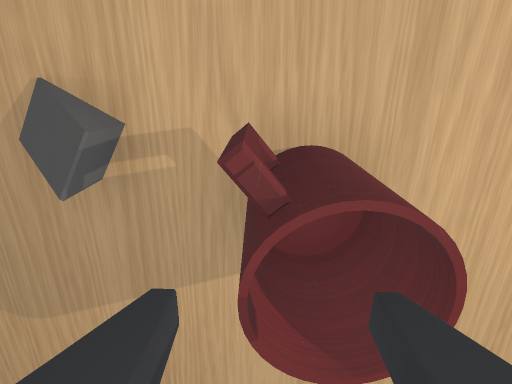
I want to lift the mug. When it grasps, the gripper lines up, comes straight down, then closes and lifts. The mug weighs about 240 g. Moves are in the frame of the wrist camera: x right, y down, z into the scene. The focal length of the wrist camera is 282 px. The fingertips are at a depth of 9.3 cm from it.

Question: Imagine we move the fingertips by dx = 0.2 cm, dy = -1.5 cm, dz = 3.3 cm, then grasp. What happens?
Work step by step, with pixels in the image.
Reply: Open fingertips: [201, 243] and [344, 245]
Their height above the table: 6.5 cm
Way in: clear.
The fingers overlap it by 3.0 cm from their tips.
Width at the pads: 0.6 cm
Once gripped, the pads press on it about 5° from head-on.
Weight: about 240 g
Center of mass: [312, 225], 3.4 cm horizontally from the middle of where it's gripped
The pads can hold that.
Answer: It's held firmly, and lifts cleanly.

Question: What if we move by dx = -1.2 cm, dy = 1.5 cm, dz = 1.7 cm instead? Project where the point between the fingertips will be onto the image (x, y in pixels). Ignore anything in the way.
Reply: [241, 327]

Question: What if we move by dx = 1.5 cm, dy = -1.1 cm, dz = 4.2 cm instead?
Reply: [299, 249]
